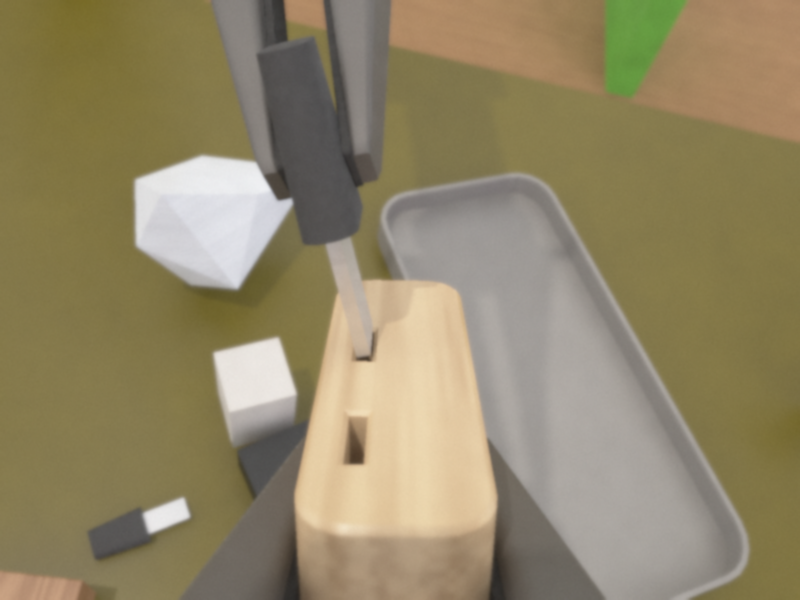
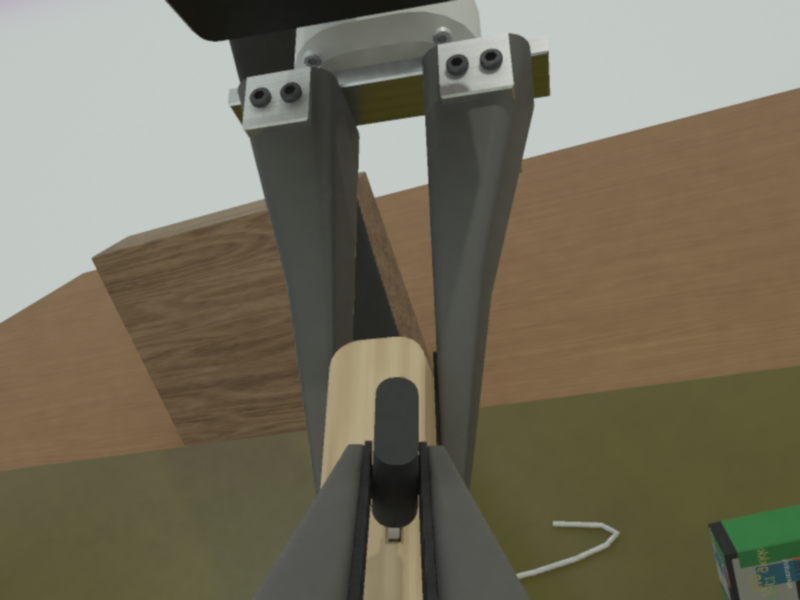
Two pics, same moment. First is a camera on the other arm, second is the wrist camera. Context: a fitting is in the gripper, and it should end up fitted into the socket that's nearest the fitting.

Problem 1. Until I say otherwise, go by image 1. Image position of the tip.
(365,341)
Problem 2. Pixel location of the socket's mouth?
(365,343)
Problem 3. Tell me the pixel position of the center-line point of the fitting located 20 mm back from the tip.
(328,203)
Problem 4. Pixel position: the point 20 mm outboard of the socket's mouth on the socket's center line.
(364,202)
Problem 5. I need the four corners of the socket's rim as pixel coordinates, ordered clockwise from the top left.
(359,328), (374,328), (372,359), (355,359)
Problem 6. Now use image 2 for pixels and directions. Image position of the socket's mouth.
(394,514)
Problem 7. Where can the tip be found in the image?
(394,513)
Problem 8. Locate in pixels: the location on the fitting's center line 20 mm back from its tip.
(395,472)
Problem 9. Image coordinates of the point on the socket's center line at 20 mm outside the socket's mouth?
(366,475)
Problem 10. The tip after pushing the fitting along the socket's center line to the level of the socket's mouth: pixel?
(394,513)
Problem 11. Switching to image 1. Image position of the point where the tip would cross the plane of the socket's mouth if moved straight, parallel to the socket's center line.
(365,343)
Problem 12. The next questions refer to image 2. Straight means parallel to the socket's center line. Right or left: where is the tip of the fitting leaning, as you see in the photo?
left
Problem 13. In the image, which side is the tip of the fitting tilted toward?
Left
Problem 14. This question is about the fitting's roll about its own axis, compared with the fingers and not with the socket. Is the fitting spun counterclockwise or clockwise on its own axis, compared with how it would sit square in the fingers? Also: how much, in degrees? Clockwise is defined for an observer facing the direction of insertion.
0°
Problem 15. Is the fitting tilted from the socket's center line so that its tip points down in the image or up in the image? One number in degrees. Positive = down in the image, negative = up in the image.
0
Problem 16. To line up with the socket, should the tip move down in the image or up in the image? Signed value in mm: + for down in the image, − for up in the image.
0.1
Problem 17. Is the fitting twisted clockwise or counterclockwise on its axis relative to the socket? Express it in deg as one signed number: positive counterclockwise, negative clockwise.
0
